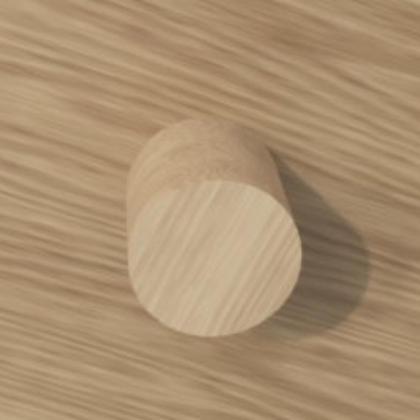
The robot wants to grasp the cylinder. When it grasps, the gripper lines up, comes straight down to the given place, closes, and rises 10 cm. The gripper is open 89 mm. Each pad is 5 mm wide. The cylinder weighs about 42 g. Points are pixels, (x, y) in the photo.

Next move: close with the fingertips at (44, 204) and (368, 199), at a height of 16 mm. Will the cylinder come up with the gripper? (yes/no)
yes
